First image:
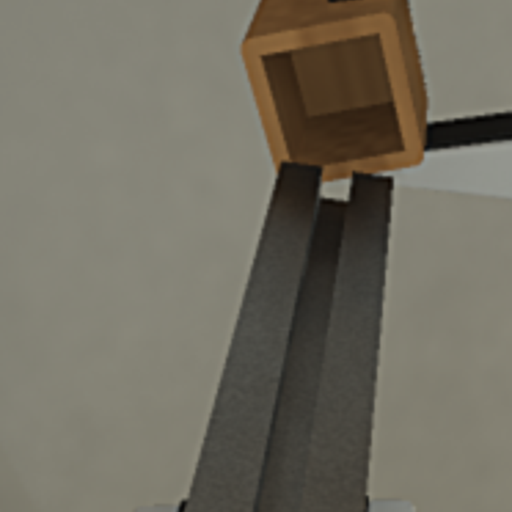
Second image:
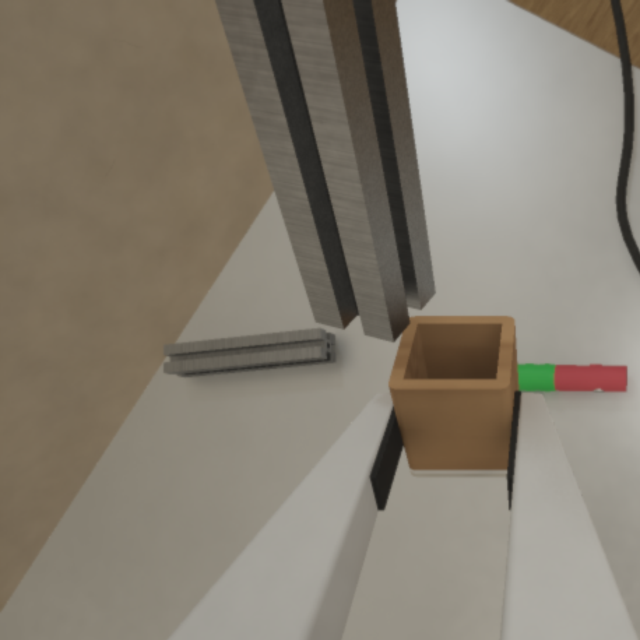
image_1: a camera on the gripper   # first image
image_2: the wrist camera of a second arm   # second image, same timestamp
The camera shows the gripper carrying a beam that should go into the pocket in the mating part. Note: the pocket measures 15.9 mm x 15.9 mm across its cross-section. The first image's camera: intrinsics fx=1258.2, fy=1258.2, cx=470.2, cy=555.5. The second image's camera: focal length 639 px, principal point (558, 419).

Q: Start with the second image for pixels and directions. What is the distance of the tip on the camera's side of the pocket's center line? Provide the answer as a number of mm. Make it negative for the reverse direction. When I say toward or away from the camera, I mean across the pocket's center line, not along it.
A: -6.4
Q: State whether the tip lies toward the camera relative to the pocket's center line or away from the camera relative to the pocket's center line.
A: away
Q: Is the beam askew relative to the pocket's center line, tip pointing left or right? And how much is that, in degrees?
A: left, 1°
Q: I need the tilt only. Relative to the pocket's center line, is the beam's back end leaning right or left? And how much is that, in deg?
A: right, 1°
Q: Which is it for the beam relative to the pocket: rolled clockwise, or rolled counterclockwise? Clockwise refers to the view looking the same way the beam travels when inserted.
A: clockwise
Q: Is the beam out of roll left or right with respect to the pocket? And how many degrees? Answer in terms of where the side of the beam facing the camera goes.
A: left, 19°
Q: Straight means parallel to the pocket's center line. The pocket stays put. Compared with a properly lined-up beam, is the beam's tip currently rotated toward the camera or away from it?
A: The tip is rotated 2° away from the camera.
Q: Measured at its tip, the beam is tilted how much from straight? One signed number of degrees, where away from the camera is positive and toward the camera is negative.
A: +2°
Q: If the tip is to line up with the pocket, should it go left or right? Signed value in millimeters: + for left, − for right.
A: -11.8
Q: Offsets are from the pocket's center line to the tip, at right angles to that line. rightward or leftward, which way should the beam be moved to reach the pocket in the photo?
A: rightward
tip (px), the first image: (332, 221)
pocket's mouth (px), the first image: (334, 104)
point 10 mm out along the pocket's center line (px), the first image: (328, 133)
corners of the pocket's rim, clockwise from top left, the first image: (260, 55), (379, 32), (405, 151), (293, 171)
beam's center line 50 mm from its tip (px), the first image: (298, 418)
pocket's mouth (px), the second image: (455, 350)
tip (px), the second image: (377, 307)
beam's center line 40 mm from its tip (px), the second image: (321, 54)
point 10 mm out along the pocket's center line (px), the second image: (448, 303)
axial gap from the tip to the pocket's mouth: 7.2 mm
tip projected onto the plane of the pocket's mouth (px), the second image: (385, 339)
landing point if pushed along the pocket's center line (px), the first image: (337, 199)
